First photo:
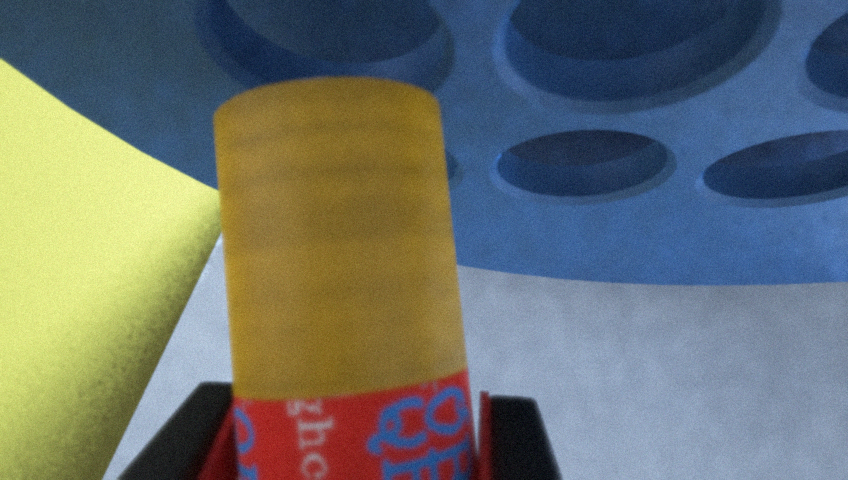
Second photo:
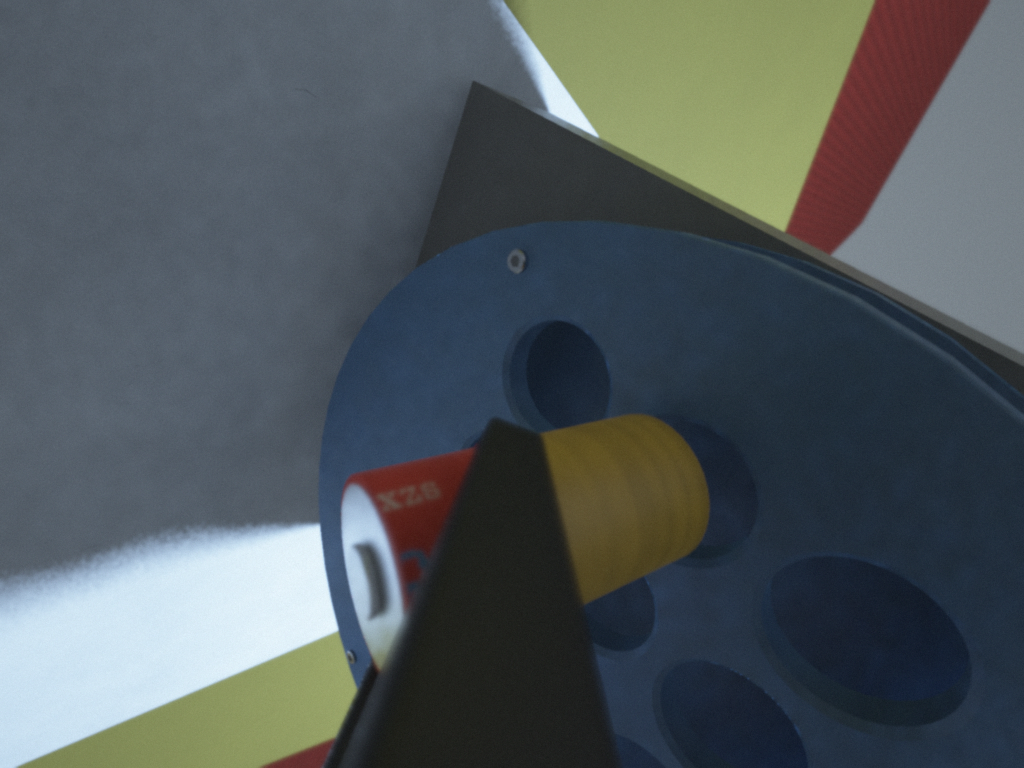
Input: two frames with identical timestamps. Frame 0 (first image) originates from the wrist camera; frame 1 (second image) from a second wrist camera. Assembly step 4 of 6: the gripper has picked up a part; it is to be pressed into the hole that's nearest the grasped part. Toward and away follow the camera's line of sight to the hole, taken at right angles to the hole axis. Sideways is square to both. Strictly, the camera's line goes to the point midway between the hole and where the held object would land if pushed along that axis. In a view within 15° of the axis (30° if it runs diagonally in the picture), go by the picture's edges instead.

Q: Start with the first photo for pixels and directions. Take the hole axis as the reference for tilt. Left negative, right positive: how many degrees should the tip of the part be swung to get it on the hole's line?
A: 11.2°

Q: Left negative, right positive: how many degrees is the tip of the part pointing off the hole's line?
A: -11.2°

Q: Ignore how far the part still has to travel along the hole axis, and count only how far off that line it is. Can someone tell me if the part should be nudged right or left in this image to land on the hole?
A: It should be nudged left.

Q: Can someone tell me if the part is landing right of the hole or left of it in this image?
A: It's landing right of it.

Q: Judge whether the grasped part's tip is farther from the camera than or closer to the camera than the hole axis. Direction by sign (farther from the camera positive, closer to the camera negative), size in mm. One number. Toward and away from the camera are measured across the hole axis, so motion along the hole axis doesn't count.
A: +4.0

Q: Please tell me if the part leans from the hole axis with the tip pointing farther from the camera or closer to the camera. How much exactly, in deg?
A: 10.5° closer

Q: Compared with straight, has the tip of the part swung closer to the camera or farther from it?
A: closer
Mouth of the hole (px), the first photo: (328, 51)
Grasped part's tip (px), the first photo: (329, 115)
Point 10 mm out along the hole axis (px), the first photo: (319, 129)
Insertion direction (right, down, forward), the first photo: [0.05, -0.95, 0.30]
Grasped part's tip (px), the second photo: (646, 485)
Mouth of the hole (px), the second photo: (677, 491)
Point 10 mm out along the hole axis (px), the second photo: (653, 510)
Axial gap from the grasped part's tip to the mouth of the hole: 6.0 mm
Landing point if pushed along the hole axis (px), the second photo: (660, 475)
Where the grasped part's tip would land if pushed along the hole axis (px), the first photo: (334, 71)

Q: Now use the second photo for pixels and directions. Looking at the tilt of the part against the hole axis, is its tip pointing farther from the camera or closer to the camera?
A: Closer
